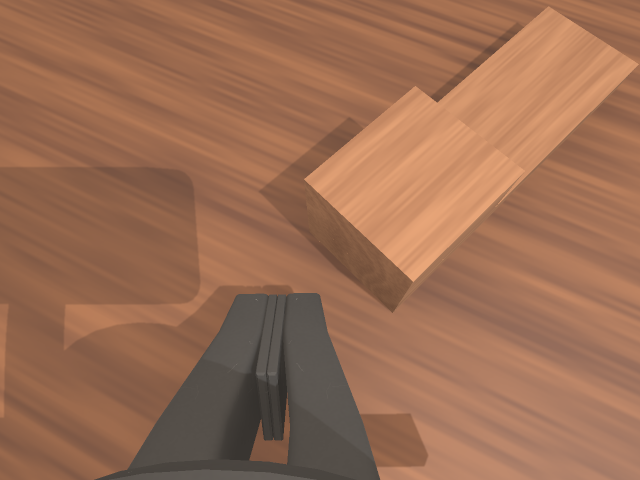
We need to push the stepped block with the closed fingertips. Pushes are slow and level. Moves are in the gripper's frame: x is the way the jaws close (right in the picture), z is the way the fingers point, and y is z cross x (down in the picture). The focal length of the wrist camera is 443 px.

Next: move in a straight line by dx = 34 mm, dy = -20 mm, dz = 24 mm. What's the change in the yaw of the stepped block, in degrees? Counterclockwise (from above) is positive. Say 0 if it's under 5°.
0
